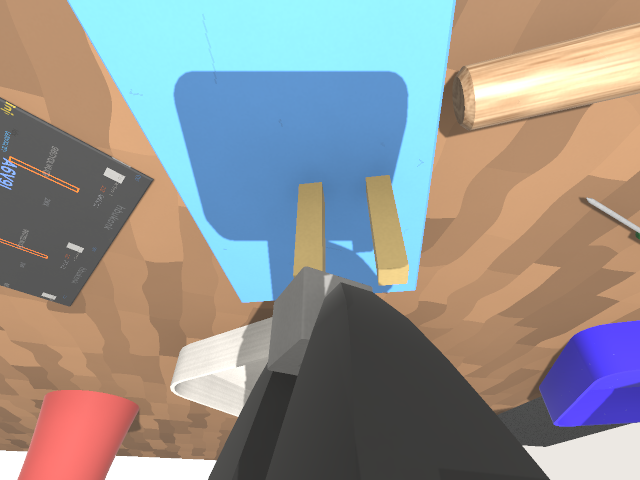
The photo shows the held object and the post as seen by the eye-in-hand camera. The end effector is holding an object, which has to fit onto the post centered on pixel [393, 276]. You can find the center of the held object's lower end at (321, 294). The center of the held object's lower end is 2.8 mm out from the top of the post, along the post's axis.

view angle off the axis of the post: 56°
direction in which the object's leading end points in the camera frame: [0.00, -0.76, 0.65]
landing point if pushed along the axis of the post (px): (321, 283)
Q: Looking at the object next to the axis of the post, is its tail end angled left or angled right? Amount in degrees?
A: 0°
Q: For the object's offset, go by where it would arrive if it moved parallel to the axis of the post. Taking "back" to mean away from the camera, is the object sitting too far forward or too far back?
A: too far back
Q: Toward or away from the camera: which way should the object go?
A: Toward the camera
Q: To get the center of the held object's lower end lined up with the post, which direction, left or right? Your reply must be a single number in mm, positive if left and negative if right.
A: -15.8
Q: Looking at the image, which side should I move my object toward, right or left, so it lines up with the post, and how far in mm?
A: Right, 15.8 mm
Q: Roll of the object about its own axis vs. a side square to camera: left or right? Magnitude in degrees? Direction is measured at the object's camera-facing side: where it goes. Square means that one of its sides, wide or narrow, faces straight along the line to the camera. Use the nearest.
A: 28° right
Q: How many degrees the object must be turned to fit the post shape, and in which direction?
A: 35° counterclockwise
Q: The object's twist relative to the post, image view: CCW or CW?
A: CW
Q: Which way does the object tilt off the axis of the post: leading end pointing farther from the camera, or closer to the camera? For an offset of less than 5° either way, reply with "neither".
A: neither
